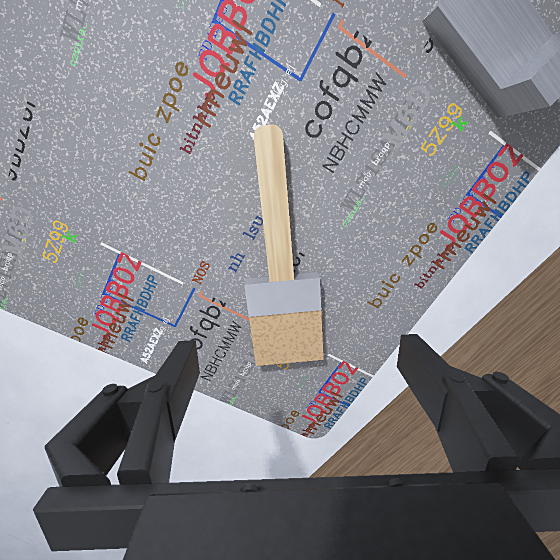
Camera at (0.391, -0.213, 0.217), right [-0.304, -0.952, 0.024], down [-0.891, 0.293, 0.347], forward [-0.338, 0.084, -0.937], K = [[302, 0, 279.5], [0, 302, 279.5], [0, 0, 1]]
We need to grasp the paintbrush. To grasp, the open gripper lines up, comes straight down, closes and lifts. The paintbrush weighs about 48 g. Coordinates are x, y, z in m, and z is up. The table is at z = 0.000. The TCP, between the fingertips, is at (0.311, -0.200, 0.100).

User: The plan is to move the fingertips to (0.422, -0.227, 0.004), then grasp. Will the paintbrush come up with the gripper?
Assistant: No.
